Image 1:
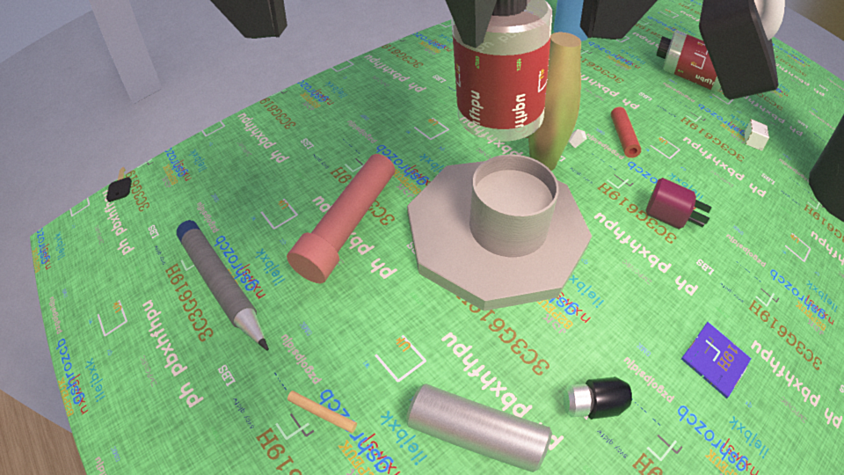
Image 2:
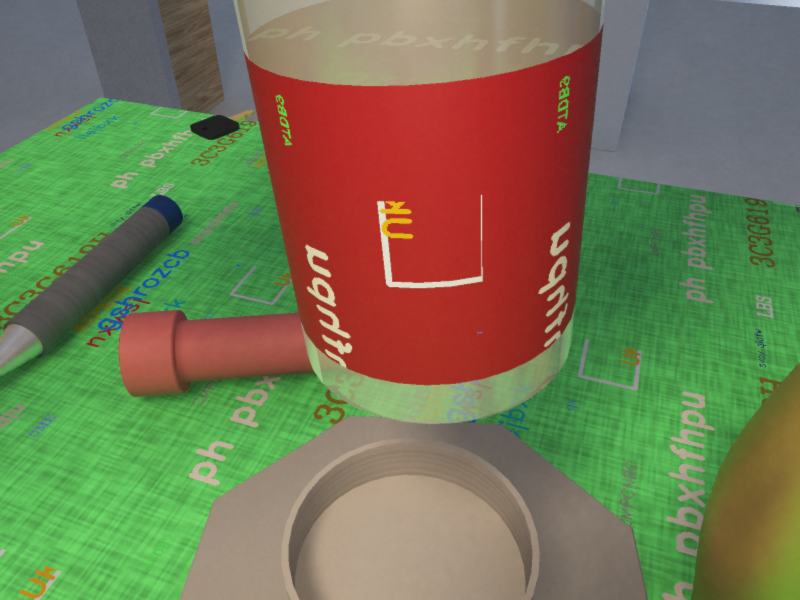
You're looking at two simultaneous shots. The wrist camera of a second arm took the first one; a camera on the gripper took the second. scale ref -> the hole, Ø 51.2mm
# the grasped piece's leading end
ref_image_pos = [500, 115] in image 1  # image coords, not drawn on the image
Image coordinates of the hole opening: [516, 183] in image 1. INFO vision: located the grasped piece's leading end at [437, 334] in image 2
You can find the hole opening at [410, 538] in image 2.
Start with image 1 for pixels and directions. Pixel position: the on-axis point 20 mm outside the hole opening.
[520, 159]
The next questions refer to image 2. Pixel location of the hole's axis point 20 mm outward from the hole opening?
[410, 481]
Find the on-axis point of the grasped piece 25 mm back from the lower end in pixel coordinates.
[431, 220]
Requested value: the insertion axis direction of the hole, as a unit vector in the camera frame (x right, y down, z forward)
[0.01, 0.78, 0.63]
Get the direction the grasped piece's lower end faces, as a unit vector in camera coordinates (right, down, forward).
[0.08, 0.80, 0.59]
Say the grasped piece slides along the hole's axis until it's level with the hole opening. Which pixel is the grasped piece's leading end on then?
[432, 471]
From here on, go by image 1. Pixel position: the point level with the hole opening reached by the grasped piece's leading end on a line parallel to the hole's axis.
[494, 168]
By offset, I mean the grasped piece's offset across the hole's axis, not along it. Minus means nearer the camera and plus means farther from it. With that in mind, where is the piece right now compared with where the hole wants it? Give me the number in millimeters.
+10.5 mm
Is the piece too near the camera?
No
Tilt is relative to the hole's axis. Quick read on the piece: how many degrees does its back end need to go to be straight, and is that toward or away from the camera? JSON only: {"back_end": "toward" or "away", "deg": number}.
{"back_end": "away", "deg": 3}
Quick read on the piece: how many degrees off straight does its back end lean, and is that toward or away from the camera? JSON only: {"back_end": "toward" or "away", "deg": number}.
{"back_end": "toward", "deg": 3}
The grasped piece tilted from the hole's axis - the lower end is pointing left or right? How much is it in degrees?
4° right
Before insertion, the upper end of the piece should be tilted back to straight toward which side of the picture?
Right
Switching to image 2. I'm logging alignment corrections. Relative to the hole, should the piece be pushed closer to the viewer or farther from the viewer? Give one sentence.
It should be pushed closer to the viewer.
